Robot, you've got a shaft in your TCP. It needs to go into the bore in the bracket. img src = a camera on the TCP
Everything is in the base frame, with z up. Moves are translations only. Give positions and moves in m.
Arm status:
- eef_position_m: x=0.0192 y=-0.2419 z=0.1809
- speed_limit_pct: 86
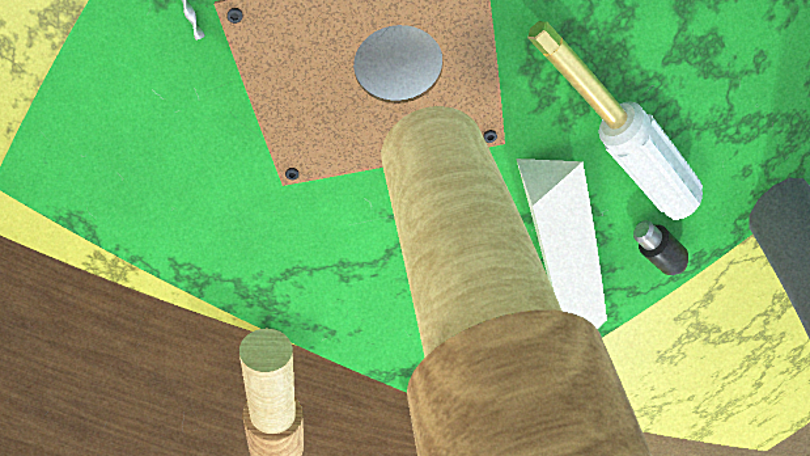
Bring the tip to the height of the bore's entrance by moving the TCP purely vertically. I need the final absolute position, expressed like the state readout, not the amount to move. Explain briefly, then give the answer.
Now at x=0.0192 y=-0.2419 z=0.1809
Move by x=0.0000 y=0.0000 z=-0.0404
x: 0.0192 + 0.0000 = 0.0192
y: -0.2419 + 0.0000 = -0.2419
z: 0.1809 - 0.0404 = 0.1405
So: x=0.0192 y=-0.2419 z=0.1405
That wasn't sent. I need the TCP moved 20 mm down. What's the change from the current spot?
x=0.0000 y=0.0000 z=-0.0200
